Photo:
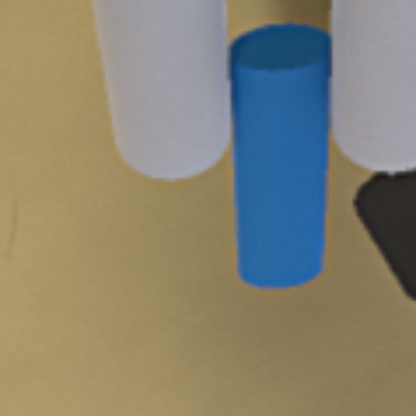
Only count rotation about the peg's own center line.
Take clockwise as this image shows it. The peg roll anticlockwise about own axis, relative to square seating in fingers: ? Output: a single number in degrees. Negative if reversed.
5

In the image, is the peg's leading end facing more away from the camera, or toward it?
Away

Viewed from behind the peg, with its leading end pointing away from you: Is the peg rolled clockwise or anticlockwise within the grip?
Anticlockwise
